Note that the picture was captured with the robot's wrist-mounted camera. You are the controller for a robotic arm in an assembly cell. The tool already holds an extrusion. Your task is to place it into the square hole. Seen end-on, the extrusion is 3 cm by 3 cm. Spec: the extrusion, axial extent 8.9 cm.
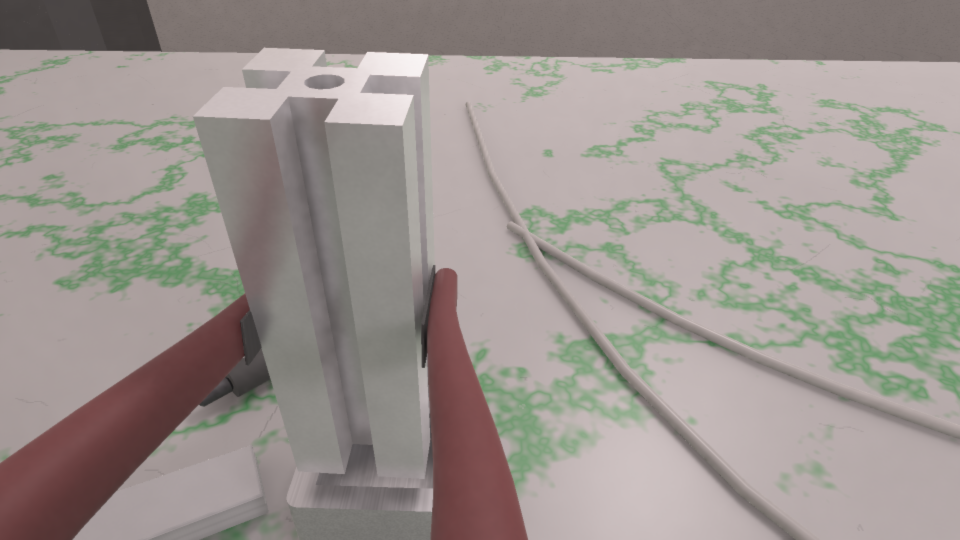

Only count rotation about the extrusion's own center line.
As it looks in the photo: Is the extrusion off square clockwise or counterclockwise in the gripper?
clockwise
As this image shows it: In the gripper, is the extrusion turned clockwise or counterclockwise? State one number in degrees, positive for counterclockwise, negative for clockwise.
-3
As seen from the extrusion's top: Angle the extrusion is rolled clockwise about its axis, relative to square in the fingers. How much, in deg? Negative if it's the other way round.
3
